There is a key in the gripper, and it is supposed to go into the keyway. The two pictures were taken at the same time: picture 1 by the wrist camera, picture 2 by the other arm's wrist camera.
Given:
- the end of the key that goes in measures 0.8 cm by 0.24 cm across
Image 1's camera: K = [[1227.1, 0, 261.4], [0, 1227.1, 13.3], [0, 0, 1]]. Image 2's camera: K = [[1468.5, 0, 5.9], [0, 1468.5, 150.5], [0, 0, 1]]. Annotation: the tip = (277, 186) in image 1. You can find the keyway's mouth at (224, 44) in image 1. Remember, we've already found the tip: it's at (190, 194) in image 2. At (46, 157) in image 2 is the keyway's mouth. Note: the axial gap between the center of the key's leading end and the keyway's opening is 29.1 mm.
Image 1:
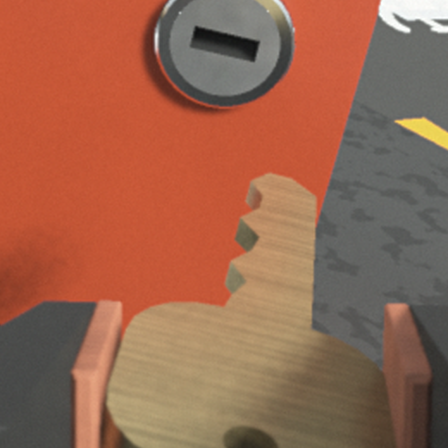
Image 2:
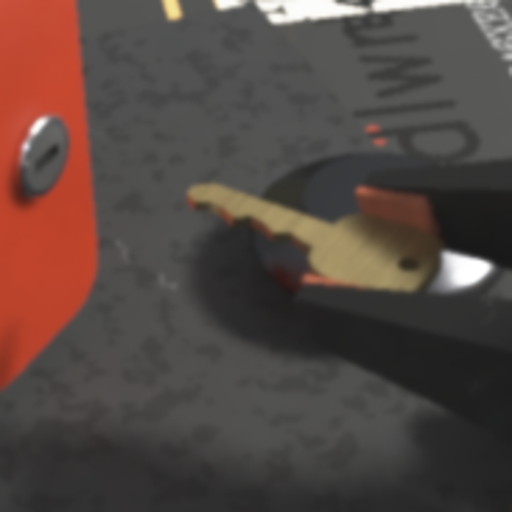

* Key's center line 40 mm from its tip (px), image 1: (251, 408)
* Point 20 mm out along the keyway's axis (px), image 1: (219, 101)
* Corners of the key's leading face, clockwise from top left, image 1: (269, 172), (291, 178), (285, 198), (263, 193)
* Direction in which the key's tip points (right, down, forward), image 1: [0.06, -0.28, 0.96]
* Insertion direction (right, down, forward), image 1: [0.00, -0.30, 0.96]
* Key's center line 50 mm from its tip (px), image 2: (425, 278)
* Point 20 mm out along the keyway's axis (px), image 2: (130, 184)
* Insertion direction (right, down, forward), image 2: [-0.81, -0.26, 0.53]
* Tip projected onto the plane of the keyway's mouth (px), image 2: (68, 156)
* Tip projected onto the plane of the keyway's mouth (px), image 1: (274, 88)
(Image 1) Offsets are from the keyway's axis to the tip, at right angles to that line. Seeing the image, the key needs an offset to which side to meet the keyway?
The left
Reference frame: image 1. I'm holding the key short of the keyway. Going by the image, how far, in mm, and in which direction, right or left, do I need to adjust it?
6.5 mm, left
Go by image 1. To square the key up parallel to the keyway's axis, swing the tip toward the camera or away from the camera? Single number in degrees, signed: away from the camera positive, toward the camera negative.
-1.0
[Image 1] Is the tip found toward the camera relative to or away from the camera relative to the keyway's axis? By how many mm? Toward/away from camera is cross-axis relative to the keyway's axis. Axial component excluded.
Away, 5.8 mm
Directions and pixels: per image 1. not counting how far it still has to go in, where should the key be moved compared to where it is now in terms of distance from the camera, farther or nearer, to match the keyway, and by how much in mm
nearer, 5.8 mm
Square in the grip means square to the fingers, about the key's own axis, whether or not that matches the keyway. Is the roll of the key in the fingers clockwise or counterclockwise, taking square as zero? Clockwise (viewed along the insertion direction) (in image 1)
Clockwise
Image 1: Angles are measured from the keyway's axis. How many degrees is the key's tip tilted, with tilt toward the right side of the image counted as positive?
3.5°
